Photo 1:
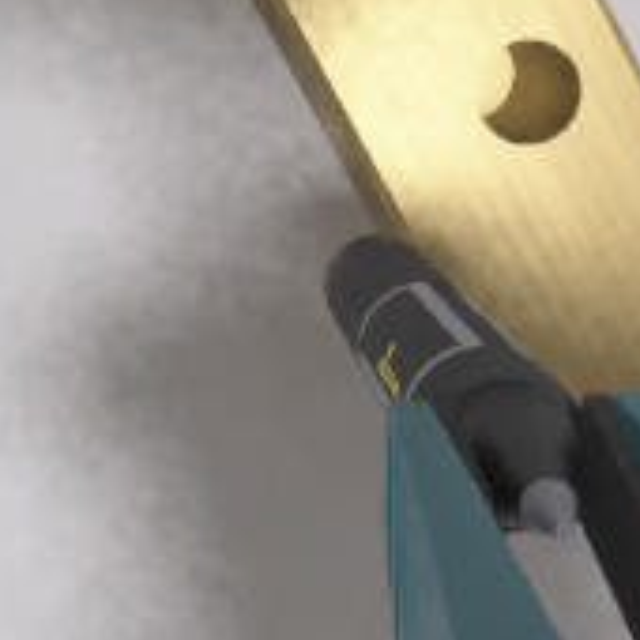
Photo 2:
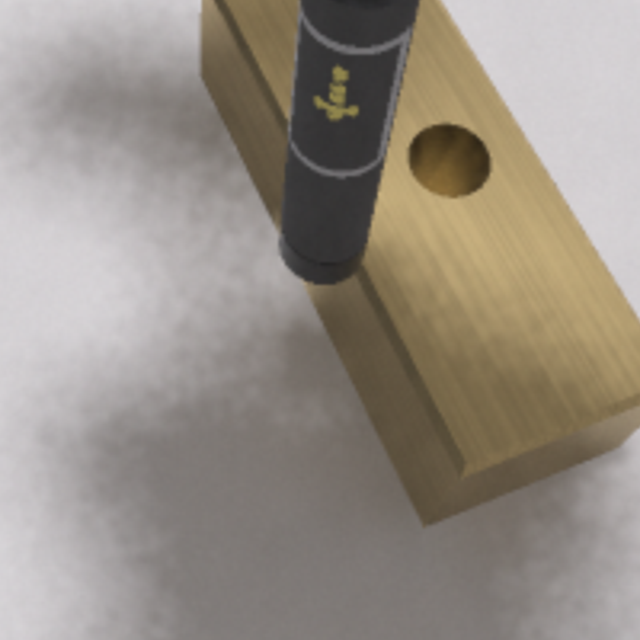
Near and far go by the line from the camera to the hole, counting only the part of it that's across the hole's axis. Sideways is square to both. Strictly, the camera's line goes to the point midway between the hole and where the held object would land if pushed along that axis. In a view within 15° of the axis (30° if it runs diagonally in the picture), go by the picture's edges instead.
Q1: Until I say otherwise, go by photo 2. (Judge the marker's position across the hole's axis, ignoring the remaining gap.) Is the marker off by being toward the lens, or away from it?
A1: Toward the lens, 27.0 mm.

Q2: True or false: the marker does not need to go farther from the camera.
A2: False

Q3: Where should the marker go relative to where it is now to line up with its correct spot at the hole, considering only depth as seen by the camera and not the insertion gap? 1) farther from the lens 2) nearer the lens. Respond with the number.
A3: 1

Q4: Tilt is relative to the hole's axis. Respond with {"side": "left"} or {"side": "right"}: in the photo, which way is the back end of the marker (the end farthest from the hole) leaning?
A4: {"side": "left"}

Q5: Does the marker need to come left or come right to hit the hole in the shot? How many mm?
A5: Right, 14.6 mm

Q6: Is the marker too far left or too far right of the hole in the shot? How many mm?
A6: Left, 14.6 mm

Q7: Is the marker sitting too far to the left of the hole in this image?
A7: Yes
